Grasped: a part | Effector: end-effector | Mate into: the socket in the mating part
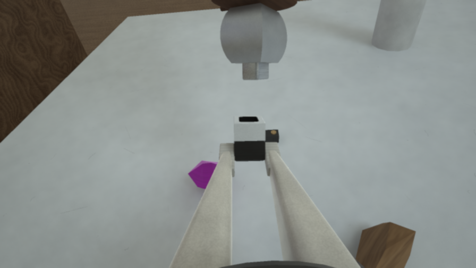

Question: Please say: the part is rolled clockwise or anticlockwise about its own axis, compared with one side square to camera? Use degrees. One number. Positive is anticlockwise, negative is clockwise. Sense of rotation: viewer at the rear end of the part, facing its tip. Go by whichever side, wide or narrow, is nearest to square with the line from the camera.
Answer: -26

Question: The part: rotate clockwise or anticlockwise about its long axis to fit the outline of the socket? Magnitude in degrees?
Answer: Anticlockwise, 31°

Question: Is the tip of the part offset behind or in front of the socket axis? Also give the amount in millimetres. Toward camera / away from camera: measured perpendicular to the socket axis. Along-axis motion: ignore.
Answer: Can't tell exactly from this view: probably between 4.0 mm in front and 11.0 mm behind. I'd look again from closer, or from another side.

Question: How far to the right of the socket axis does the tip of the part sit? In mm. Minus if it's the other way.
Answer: +4.9

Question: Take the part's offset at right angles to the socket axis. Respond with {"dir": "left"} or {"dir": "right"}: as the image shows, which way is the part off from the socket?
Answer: {"dir": "right"}

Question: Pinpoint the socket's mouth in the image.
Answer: (248, 119)

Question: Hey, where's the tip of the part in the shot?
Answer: (255, 79)

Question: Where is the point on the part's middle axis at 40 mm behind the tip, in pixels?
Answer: (255, 9)

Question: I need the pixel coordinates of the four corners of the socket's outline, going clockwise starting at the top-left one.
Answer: (239, 116), (256, 116), (258, 121), (239, 122)

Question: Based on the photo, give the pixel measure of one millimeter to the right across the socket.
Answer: 1.6

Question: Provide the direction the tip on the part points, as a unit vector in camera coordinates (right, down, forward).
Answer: [0.02, 0.97, 0.24]

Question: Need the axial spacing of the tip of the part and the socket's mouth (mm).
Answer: 24.3 mm

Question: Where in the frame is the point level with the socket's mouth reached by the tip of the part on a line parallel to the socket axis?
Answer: (256, 118)

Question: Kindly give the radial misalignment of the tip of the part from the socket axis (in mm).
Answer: 6.0 mm
